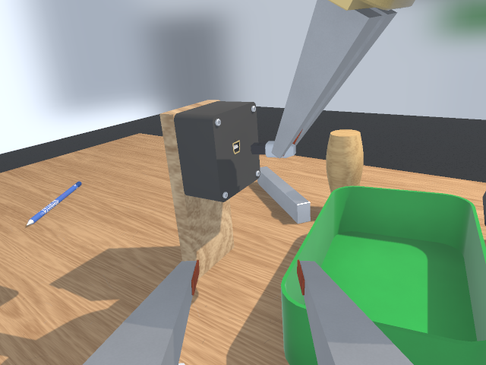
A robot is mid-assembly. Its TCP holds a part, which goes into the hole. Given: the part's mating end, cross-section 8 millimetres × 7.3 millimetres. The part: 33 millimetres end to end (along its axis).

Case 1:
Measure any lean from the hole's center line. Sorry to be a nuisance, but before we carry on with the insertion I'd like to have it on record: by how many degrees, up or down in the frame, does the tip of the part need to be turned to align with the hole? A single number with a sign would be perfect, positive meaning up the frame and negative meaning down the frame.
+3°
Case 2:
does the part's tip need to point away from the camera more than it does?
yes
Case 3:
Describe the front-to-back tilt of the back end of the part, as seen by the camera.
Leaning away from the camera
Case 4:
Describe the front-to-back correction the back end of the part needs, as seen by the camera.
Leaning toward the camera
